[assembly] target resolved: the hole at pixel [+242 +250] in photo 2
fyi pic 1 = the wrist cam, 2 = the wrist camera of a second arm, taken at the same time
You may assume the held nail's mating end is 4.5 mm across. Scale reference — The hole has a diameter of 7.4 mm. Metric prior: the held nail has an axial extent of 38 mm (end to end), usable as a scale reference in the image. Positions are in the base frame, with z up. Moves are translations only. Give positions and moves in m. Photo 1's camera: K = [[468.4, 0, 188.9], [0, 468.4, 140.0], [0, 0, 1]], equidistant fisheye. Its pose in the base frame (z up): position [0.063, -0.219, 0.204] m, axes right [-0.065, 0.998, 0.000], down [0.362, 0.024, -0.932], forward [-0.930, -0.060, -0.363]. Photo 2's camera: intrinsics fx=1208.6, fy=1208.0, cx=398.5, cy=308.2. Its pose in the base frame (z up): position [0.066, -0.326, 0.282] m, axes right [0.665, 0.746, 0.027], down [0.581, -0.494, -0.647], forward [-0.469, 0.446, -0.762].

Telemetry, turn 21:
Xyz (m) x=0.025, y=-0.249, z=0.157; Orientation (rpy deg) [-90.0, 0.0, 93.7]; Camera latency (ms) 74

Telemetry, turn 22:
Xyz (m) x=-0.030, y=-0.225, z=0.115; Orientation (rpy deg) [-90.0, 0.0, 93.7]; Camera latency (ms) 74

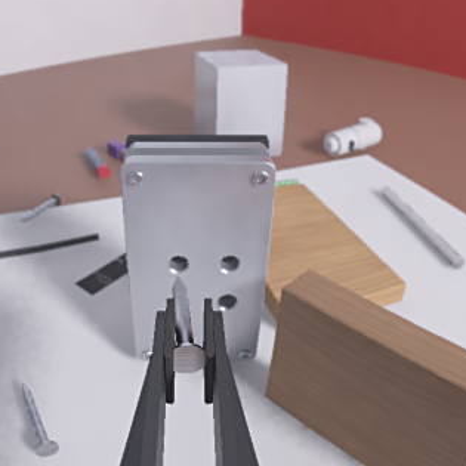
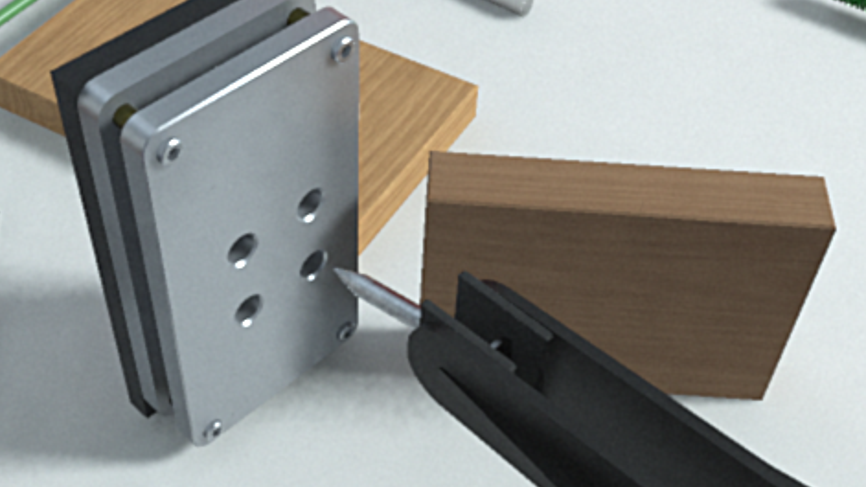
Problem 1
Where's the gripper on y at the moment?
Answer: -0.225
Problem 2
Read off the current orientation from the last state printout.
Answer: [-90.0, 0.0, 93.7]
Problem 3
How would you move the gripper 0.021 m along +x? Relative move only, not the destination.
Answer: x=0.021, y=0.000, z=0.000
